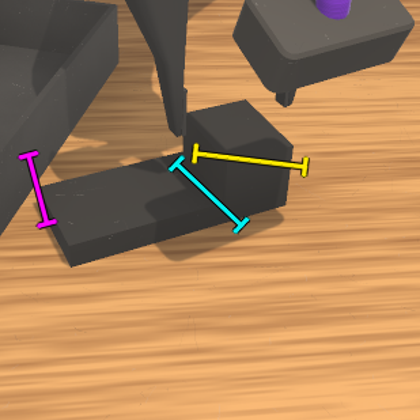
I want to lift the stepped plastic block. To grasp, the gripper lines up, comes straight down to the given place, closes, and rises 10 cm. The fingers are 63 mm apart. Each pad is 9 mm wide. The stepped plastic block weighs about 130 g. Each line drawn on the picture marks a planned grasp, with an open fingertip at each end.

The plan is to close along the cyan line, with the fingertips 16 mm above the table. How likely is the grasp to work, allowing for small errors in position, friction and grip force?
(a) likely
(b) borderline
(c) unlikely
c
